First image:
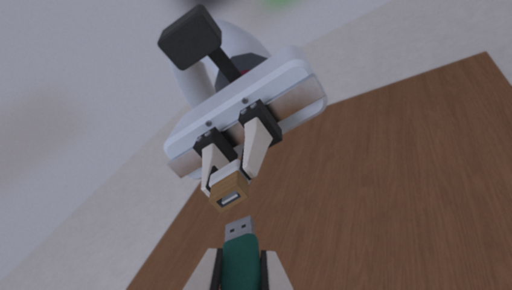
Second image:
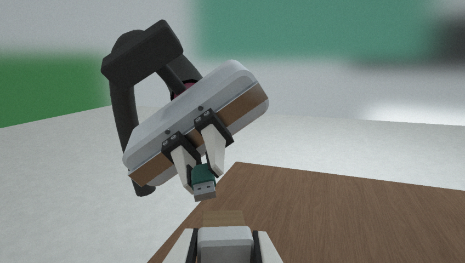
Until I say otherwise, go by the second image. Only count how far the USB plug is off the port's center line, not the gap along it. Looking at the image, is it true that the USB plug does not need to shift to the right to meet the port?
No
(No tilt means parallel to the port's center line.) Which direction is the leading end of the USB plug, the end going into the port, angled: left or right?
right
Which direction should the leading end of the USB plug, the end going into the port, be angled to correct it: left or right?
left
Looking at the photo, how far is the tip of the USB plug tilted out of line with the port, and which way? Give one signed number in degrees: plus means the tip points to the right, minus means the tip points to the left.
2.9°
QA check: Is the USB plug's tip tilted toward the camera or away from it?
The tip is tilted 2.5° away from the camera.
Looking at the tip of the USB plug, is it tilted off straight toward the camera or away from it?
Away
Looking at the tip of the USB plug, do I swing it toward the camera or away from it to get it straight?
Toward
